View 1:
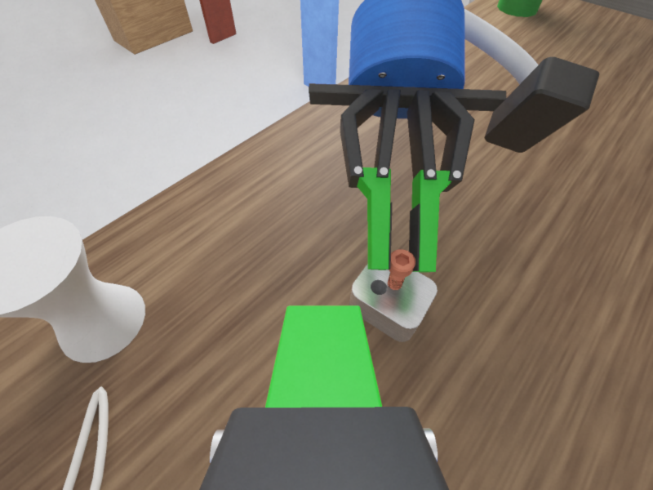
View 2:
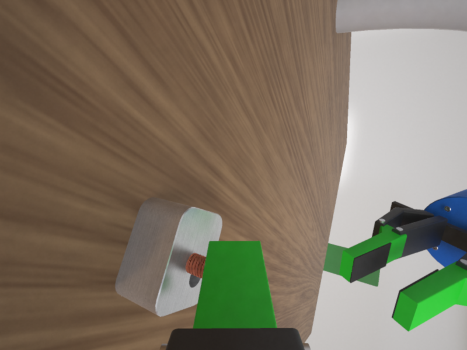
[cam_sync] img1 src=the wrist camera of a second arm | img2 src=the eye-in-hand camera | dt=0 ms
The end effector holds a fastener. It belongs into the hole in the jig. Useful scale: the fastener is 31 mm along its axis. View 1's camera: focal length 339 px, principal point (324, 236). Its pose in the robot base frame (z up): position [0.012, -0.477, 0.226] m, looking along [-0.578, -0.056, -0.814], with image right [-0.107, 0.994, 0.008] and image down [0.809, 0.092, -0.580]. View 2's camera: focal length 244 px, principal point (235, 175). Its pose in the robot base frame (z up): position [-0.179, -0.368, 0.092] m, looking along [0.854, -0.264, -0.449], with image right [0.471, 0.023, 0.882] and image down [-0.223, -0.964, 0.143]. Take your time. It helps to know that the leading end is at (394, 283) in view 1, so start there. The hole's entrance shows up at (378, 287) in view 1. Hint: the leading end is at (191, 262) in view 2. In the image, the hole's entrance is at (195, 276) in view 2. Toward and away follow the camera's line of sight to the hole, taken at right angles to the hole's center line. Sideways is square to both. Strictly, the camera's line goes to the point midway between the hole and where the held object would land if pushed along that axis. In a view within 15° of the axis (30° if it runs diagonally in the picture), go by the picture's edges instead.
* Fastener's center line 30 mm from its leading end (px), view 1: (402, 260)
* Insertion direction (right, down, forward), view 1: [-0.01, 0.58, 0.81]
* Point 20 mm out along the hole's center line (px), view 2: (230, 290)
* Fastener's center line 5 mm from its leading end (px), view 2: (200, 265)
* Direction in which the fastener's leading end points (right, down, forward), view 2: [-0.89, -0.17, 0.42]
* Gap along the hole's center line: 0.3 mm
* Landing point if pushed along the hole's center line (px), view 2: (190, 262)
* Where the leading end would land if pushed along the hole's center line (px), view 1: (394, 283)
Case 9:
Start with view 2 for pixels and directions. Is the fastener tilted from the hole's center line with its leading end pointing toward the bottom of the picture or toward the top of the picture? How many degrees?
Up, 1°
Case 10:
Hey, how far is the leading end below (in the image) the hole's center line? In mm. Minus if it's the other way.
-5.1
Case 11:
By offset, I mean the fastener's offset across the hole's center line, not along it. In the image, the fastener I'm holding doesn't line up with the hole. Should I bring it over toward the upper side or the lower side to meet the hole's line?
lower
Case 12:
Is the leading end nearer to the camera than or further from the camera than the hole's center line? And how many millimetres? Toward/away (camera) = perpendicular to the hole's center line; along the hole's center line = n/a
Nearer, 9.8 mm
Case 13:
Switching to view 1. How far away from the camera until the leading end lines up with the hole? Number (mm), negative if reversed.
-6.4
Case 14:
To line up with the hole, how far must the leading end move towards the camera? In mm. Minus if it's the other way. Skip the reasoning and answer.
6.4
